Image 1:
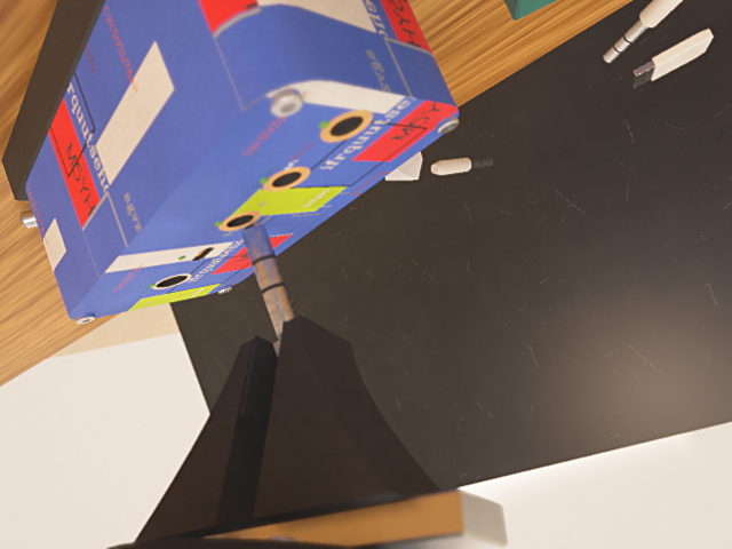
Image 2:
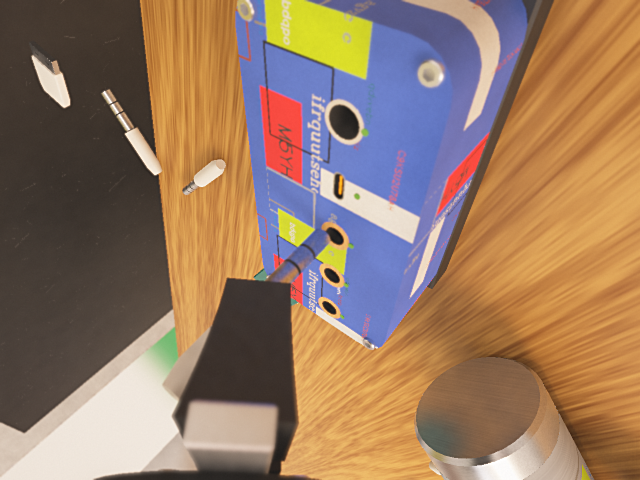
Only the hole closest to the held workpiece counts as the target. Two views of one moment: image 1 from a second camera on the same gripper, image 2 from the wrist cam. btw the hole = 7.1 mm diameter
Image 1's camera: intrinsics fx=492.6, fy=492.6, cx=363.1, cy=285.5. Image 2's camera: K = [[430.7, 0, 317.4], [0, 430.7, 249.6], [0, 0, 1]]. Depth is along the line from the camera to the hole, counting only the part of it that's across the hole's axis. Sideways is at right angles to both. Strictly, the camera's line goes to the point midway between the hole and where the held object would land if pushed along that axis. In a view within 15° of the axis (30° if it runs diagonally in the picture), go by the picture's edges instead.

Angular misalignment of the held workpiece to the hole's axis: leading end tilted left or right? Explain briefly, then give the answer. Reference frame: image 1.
Leading end at (252, 227)
20 mm back along its center line: (278, 299)
If it were straight, that would be at (280, 299)
The difference has a component of 2.3 px left
At about 4.07 px/mm, that's 2.3 / 4.07 = 0.6 mm
Its tail end leans asin(0.6 / 20) = 2° that way, so its leading end points right
So: Right

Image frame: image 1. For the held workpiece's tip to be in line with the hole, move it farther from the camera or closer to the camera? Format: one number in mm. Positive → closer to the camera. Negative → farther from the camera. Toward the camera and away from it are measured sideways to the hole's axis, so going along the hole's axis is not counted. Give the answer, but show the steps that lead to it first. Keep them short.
Image 1: leading end at (252, 227), hole at (240, 221)
Image 2: leading end at (323, 234), hole at (335, 236)
Let g be the gap along the axis, d the offset away from image 1's camera, and s the offset to the right in image 1
s ≈ 2.2 mm
In image 1 it looks 2.5 mm out along the axis: 0.95 g + 0.32 d = 2.5
In image 2 it looks -2.8 mm across the axis (down is positive): -0.91 d - 0.41 s = -2.8
Solving: g = 1.9 mm, d = 2.1 mm
So: 2.1

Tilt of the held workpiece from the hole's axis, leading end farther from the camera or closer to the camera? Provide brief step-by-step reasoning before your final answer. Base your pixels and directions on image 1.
If it were straight, the held workpiece would be seen about 72° from end-on
It's seen about 71° from end-on
Its tail end leans 72 - 71 = 1° closer to the camera, so its leading end points farther from the camera
So: Farther
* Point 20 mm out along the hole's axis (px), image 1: (268, 294)
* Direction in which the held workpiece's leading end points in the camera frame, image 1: [-0.36, -0.92, 0.15]
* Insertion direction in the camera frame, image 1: [-0.38, -0.92, 0.12]
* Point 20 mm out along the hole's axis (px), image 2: (295, 274)
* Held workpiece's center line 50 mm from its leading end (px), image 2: (213, 349)
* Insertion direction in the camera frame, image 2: [0.61, -0.59, 0.53]
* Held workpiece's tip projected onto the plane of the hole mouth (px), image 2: (327, 231)
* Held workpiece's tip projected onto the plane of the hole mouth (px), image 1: (249, 220)

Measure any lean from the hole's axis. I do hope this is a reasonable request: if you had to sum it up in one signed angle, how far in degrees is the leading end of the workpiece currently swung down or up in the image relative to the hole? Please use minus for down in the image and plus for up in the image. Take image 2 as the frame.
+2°

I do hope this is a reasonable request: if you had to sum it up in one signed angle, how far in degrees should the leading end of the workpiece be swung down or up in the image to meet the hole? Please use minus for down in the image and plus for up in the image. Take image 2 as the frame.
-2°
